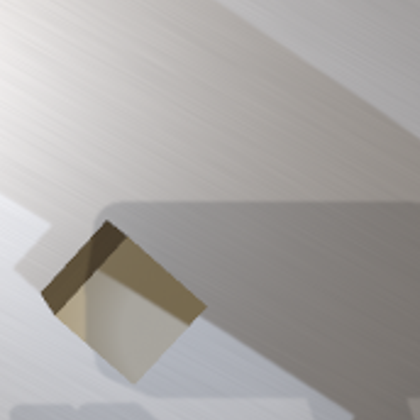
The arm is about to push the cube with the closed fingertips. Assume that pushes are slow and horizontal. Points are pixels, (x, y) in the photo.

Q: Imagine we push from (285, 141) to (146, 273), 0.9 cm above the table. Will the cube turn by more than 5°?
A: No
